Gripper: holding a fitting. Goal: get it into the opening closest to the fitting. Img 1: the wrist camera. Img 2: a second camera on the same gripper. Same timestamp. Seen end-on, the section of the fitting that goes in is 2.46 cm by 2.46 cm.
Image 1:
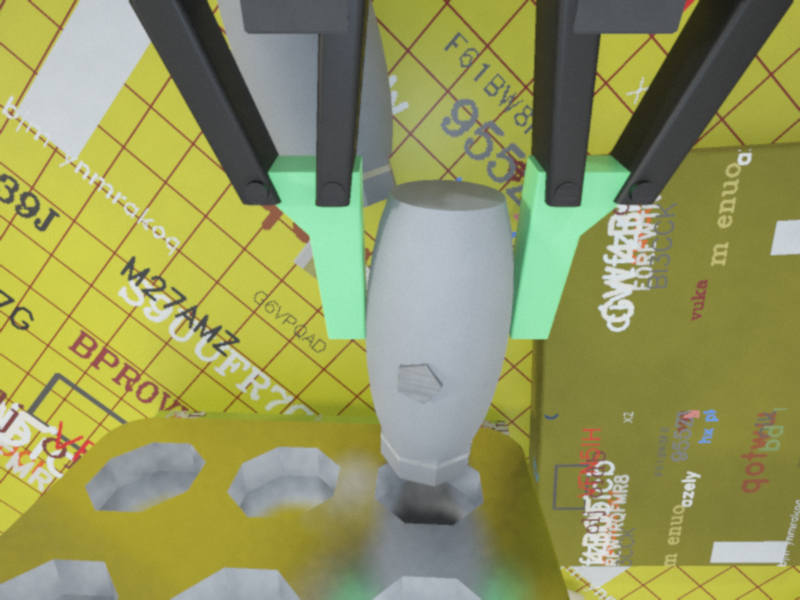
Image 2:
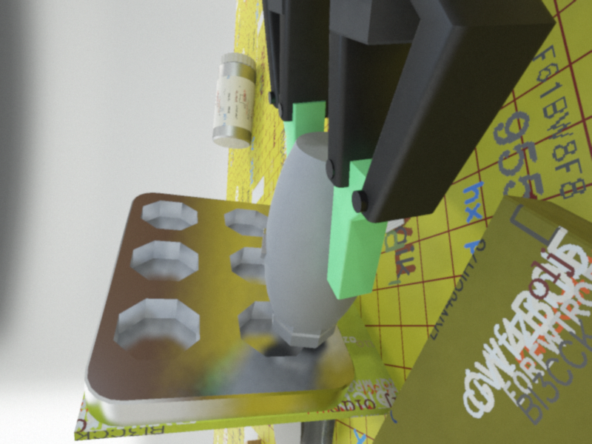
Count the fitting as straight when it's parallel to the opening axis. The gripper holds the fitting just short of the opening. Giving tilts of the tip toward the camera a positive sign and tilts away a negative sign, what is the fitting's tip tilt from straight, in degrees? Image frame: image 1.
-7°
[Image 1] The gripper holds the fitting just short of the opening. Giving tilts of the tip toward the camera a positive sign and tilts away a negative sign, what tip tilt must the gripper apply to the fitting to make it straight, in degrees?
+7°
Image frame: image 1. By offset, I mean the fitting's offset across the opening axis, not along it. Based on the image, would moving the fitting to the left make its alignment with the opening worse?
Yes
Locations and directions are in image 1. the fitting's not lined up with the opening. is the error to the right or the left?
to the left
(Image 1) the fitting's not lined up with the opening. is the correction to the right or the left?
to the right
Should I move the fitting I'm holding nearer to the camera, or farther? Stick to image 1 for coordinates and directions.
I should move it nearer.
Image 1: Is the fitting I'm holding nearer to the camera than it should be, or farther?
It's farther than it should be.
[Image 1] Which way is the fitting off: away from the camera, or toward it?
away
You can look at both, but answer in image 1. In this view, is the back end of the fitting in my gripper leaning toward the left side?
No
